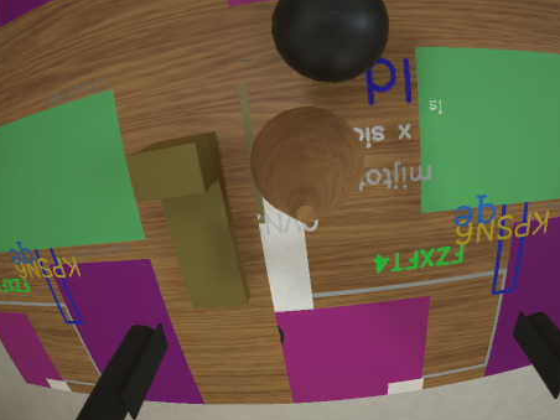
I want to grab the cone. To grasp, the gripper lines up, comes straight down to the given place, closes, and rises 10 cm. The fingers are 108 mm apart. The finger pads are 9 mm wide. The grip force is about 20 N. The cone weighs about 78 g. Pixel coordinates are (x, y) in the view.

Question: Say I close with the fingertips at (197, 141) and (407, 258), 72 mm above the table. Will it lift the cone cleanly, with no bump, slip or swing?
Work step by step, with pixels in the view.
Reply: Way in: clear.
The fingers overlap it by 15 mm from their tips.
Width at the pads: 18 mm
Once gripped, the pads press on it about 20° from head-on.
Weight: about 78 g
Center of mass: (307, 173), 0 mm horizontally from the middle of where it's gripped
The pads can hold that.
Answer: Yes
